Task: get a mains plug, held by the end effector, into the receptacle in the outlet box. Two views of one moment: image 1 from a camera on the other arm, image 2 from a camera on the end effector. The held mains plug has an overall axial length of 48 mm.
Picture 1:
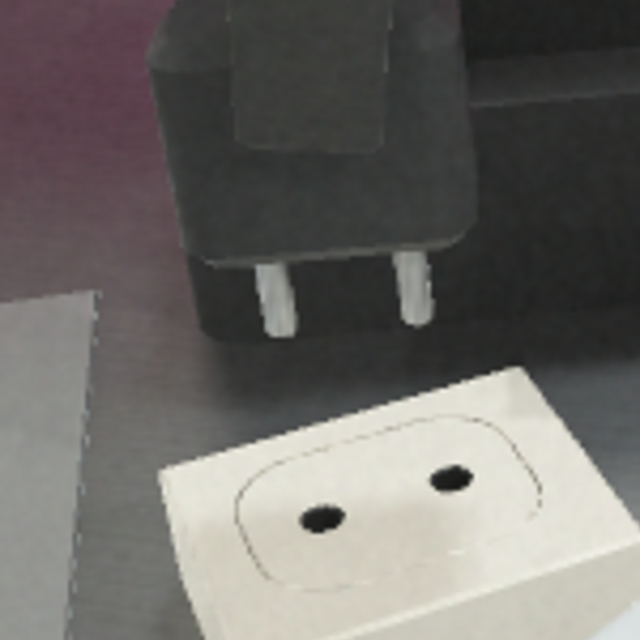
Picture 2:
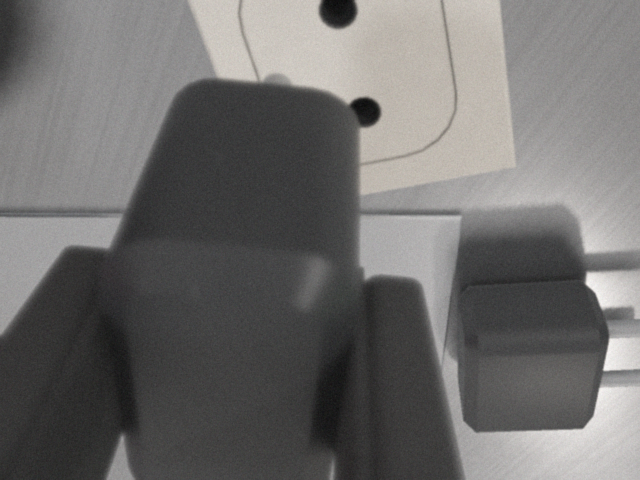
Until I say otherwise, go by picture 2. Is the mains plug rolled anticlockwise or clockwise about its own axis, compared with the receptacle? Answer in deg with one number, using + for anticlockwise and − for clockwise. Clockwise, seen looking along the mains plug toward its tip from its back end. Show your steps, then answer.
Across its tip, its midline runs from (260, 143) to (288, 146)
Matched to the receptacle, that would run from (260, 147) to (288, 141)
So it's rolled about 20° clockwise
=> -20
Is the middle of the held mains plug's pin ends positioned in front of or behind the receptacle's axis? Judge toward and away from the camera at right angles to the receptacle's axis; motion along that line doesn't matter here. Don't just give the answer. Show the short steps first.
Picture 2: tip at (274, 144), receptacle at (351, 64)
Picture 1: tip at (350, 325), receptacle at (387, 498)
Let g be the gap along the axis, d the offset away from picture 2's camera, and s the offset to the right in picture 2
s ≈ -10.7 mm
In picture 2 it looks 11.6 mm out along the axis: 0.44 g + 0.89 d + 0.09 s = 11.6
In picture 1 it looks 24.6 mm out along the axis: 0.8 g + 0.08 d - 0.59 s = 24.6
Solving: g = 22.6 mm, d = 3.0 mm
=> Behind
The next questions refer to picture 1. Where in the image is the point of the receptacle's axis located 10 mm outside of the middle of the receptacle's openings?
(379, 440)
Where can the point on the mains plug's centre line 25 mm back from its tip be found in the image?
(326, 167)
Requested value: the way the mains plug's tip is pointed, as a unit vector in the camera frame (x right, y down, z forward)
[0.04, 0.87, 0.49]
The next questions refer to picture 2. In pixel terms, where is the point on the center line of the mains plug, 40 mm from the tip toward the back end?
(236, 356)
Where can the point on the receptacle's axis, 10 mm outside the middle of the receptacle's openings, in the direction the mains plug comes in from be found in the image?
(350, 92)
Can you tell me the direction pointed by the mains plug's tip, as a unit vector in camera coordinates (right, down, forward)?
[0.05, -0.64, 0.76]
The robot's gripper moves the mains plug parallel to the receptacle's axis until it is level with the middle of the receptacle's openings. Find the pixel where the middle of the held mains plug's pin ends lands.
(287, 73)
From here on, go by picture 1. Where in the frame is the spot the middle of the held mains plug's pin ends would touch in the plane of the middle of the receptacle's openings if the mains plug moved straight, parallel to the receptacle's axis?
(370, 455)
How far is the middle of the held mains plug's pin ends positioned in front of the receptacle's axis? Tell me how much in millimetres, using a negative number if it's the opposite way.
-11.0
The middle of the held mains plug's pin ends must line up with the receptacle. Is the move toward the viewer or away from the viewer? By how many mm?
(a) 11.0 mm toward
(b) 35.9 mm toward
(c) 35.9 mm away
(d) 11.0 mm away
a
